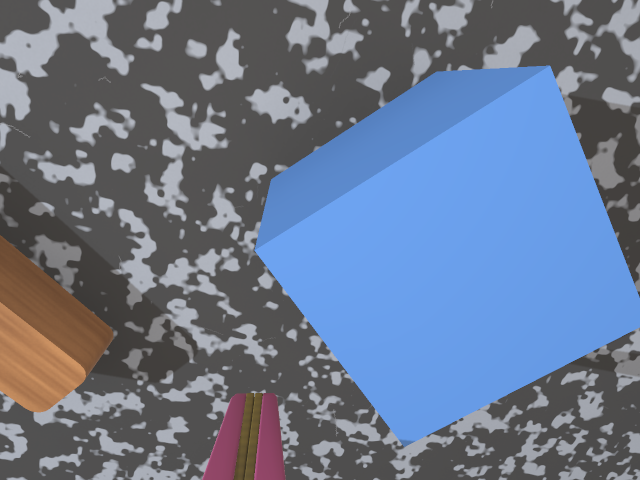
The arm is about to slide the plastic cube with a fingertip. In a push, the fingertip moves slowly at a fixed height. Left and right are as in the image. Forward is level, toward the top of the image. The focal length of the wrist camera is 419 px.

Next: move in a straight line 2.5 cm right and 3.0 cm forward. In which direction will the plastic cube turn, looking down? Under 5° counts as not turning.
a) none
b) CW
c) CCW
b
